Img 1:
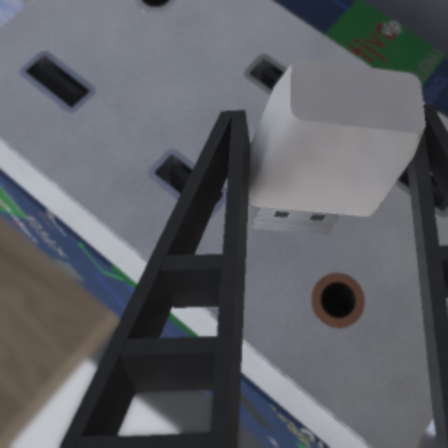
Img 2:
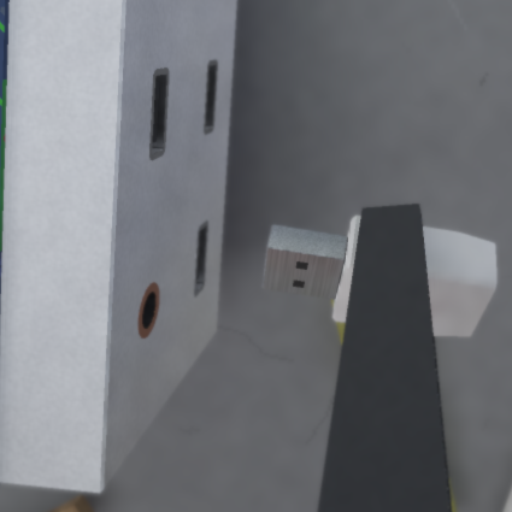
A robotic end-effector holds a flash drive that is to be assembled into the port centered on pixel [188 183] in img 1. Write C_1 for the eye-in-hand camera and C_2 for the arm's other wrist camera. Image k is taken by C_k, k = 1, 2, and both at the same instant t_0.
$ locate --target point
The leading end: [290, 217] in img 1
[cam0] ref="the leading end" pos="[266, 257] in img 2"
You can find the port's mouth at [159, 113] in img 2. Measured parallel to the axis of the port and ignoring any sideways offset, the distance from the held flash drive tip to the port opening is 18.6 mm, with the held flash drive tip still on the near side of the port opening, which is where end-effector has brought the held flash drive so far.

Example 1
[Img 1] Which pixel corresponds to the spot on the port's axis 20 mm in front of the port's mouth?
[188, 128]

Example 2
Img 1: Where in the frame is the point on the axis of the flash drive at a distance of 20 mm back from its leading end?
[325, 154]

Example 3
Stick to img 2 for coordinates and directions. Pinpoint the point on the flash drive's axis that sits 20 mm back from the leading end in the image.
[391, 276]

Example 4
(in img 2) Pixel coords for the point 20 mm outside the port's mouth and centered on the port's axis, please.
[285, 125]

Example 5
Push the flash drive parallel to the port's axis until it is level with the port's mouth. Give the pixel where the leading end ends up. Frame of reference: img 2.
[150, 245]

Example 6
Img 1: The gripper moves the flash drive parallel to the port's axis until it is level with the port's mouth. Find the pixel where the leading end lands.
[281, 262]

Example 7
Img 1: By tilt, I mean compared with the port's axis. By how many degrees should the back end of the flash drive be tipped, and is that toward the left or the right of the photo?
8.8°, toward the left.

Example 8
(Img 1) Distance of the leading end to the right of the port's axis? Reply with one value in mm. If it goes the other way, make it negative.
+17

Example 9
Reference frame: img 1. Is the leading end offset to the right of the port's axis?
yes

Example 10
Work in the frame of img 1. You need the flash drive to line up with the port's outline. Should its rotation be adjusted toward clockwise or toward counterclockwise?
It should be adjusted toward clockwise.

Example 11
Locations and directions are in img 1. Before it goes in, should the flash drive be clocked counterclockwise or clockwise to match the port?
clockwise

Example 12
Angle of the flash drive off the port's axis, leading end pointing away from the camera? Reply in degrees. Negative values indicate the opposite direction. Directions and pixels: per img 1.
-2.3

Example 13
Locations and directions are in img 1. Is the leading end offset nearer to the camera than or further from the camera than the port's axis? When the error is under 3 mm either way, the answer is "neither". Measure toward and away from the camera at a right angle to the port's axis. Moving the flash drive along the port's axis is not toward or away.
nearer

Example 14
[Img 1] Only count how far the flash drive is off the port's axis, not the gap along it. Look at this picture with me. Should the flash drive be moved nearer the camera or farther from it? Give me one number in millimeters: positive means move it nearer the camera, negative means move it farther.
-13 mm

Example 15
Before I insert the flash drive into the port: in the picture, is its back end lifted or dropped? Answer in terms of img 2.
Dropped

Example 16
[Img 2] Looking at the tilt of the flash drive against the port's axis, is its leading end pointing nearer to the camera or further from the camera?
nearer

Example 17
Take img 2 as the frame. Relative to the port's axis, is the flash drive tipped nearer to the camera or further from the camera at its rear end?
further
